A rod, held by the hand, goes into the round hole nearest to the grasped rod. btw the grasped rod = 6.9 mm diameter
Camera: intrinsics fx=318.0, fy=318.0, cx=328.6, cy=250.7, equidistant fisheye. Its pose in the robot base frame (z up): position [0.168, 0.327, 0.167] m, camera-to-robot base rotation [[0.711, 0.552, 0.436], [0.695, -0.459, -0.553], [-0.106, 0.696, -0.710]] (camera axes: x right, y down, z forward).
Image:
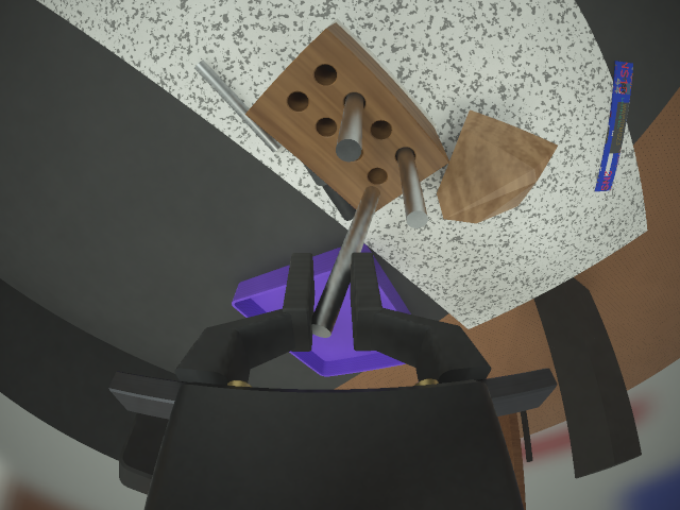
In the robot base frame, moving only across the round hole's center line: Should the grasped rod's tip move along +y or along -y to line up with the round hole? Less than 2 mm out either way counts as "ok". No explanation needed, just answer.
+y

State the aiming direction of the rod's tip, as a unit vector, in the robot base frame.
[0.12, 0.17, -0.98]

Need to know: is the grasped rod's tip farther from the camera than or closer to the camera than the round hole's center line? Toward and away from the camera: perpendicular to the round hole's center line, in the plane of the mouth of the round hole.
Farther

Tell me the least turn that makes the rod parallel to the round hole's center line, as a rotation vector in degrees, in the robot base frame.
[-10, 7, 0]

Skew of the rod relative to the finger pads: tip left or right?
Right

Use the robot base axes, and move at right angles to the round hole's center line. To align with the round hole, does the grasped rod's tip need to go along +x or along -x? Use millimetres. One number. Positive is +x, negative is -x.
-1.6
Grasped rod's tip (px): [372, 192]
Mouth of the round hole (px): [377, 176]
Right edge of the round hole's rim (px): [387, 176]
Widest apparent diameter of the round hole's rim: 19 px
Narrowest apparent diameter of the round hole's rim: 17 px
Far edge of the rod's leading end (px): [372, 199]
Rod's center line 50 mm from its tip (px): [337, 283]
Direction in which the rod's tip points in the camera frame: [0.31, -0.69, 0.65]
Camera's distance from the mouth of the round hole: 13.8 cm
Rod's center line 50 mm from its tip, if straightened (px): [371, 285]
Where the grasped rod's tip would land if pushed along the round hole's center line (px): [372, 184]
